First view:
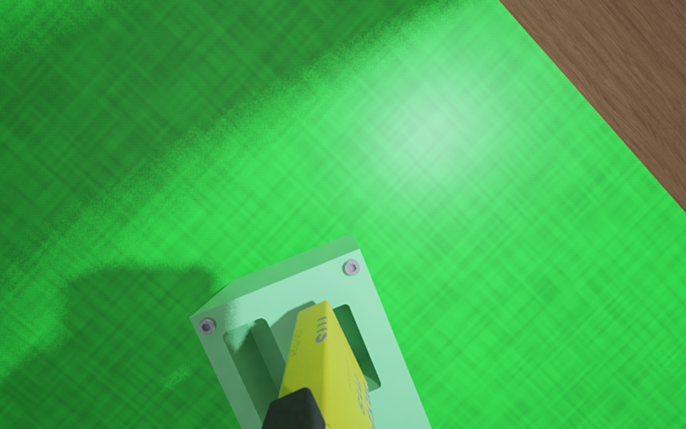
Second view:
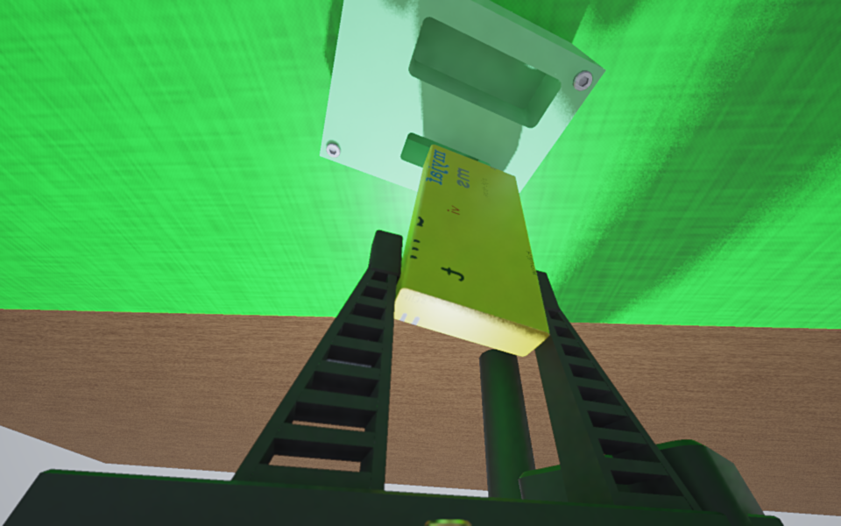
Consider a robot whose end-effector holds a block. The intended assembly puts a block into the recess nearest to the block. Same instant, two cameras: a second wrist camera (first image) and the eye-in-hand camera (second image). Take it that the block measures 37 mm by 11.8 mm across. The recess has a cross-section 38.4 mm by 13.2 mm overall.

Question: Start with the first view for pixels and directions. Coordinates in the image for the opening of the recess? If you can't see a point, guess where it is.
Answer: [350, 351]
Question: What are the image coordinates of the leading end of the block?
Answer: [333, 350]
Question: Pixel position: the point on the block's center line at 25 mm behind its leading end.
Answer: [335, 409]
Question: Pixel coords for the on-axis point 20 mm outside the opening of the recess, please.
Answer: [354, 388]
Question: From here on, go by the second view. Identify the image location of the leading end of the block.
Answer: [469, 173]
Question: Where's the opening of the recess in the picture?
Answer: [445, 161]
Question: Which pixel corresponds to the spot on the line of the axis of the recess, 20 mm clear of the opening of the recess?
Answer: [444, 186]
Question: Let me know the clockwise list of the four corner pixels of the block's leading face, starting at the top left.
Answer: [431, 143], [517, 176], [502, 199], [421, 169]
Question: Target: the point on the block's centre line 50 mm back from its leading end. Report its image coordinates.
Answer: [468, 254]
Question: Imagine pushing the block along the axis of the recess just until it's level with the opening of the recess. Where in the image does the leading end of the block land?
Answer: [468, 161]
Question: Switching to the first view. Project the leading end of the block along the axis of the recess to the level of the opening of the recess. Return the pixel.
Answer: [333, 335]
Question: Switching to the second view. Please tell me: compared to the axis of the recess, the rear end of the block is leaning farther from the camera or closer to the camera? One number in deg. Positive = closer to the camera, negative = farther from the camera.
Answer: +1
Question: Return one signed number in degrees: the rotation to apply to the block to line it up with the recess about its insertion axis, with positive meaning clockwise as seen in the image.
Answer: 2
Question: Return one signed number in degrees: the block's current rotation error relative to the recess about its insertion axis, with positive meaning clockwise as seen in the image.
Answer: -2
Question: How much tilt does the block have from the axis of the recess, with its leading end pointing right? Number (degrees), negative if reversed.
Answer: +2
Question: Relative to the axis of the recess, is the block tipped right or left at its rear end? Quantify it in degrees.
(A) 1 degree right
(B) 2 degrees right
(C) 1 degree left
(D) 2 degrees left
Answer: D
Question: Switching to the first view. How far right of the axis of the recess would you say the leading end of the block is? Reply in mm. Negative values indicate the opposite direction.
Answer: -6.5
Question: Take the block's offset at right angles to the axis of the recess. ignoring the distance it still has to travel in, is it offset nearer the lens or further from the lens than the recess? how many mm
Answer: nearer the lens, 7.4 mm
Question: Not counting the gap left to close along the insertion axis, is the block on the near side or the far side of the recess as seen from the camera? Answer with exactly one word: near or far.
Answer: near
